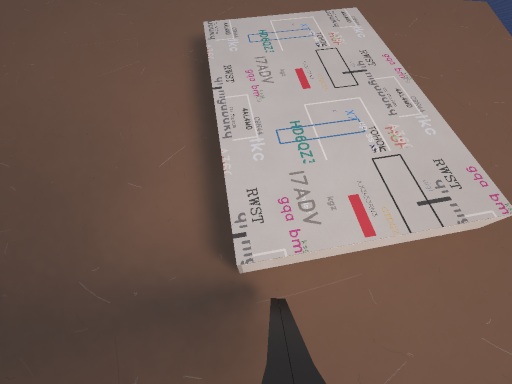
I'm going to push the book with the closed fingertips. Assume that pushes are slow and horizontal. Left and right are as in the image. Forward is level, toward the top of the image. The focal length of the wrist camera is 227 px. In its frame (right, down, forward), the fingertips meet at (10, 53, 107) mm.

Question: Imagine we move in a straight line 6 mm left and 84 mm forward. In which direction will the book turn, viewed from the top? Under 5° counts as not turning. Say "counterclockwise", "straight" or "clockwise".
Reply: clockwise

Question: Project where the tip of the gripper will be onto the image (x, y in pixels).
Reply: (262, 158)

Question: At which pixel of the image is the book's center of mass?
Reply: (313, 104)

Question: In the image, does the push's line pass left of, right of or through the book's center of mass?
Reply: Left of it

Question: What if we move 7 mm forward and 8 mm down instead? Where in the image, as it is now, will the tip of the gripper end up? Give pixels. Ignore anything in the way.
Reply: (275, 289)

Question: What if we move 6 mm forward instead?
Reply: (276, 291)

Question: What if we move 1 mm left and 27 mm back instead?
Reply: (278, 378)
